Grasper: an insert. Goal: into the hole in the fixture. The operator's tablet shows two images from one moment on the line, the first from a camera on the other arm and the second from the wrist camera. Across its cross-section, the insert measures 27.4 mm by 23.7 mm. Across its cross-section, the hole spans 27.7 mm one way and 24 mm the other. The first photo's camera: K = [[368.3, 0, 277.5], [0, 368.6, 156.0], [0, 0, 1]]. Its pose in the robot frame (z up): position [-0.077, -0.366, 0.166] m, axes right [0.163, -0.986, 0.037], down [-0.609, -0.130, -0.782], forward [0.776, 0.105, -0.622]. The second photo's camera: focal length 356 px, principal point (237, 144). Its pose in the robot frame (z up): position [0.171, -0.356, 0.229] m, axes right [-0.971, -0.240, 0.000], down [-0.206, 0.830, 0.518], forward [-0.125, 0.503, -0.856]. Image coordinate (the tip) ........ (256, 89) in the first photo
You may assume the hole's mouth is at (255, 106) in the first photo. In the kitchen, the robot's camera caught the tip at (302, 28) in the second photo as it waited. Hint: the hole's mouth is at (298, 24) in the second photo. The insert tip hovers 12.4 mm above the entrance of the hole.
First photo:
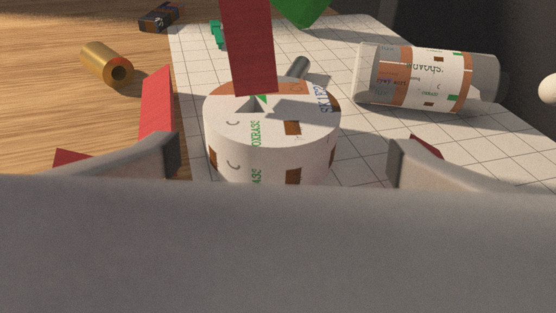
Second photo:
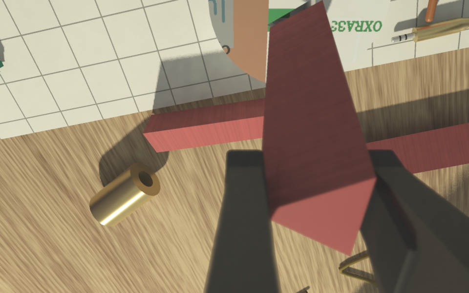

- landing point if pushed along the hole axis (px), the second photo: (298, 22)
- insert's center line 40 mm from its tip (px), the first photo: (247, 25)
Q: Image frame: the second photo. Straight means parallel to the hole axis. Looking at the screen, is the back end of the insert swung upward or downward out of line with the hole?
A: downward
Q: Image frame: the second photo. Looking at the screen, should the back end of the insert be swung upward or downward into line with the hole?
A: upward
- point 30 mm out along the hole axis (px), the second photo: (307, 40)
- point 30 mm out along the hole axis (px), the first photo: (255, 63)
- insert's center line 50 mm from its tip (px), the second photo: (308, 77)
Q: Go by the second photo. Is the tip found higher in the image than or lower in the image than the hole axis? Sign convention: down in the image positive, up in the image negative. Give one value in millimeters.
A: -1
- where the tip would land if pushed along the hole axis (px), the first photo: (256, 106)
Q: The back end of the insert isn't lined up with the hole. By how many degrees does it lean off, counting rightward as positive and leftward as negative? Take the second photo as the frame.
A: -5°
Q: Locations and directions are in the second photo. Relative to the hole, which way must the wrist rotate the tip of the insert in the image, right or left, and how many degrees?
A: Left, 5 degrees
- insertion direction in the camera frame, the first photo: [-0.04, 0.78, 0.62]
